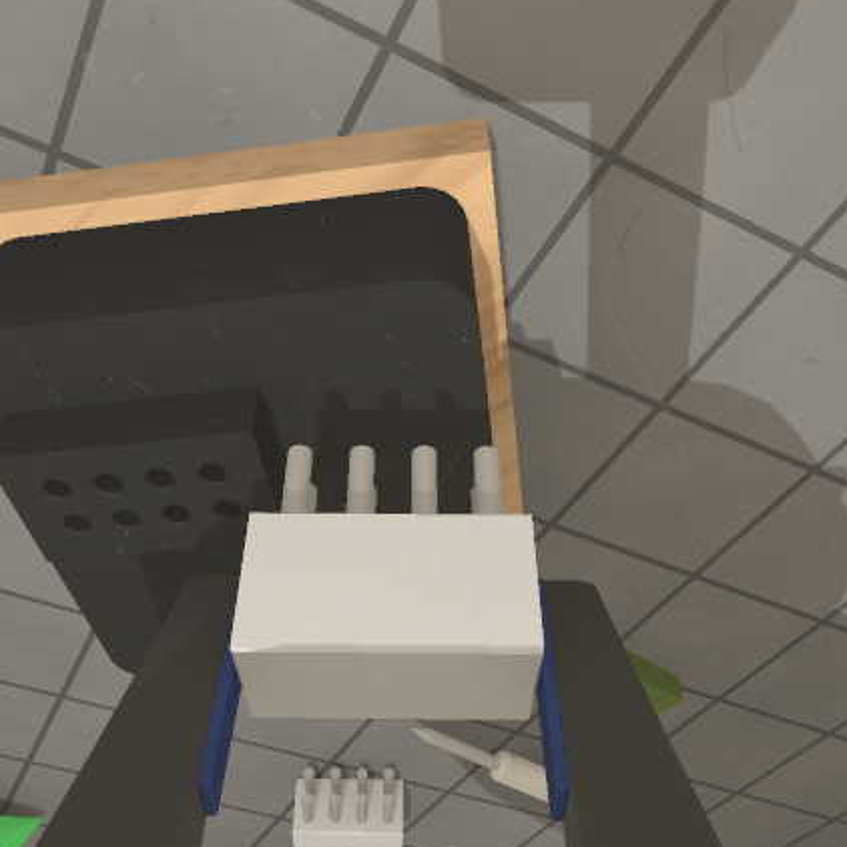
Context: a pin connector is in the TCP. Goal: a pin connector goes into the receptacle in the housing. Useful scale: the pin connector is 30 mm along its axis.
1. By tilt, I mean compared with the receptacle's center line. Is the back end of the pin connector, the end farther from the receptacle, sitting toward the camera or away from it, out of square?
Away from it
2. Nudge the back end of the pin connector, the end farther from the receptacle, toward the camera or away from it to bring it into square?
Toward the camera
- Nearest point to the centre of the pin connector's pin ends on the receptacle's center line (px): x=128, y=552
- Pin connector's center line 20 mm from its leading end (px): x=390, y=606
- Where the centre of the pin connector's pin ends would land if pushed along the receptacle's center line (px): x=394, y=421
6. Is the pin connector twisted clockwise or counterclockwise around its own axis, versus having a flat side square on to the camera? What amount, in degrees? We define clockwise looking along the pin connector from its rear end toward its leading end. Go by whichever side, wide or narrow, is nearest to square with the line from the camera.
1.7° counterclockwise
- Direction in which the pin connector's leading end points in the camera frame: [0.01, -0.74, 0.67]
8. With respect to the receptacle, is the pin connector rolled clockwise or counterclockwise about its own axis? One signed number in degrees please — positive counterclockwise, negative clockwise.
-7.8
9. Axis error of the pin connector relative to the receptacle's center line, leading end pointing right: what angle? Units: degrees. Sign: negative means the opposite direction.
-0.7
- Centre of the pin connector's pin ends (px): x=393, y=472
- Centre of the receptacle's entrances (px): x=142, y=500
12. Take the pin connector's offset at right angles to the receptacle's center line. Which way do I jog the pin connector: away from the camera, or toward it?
away
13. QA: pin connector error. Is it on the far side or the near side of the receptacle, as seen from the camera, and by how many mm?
Near side, 24.0 mm
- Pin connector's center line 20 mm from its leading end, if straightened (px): x=392, y=595
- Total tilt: 6.5°
